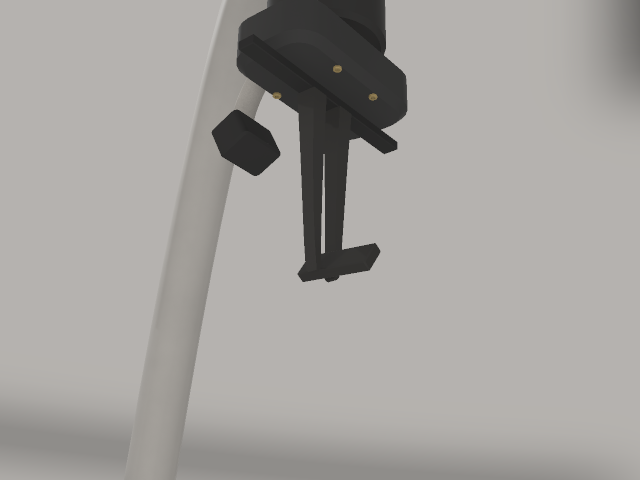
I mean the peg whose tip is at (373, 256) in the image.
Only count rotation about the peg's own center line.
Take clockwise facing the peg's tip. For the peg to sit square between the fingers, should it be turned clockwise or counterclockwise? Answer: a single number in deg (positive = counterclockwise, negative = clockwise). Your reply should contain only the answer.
31
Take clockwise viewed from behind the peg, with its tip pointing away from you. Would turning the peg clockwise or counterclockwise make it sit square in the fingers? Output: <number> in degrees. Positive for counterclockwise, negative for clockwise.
-31
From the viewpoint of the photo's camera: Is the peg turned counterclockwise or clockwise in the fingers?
Clockwise
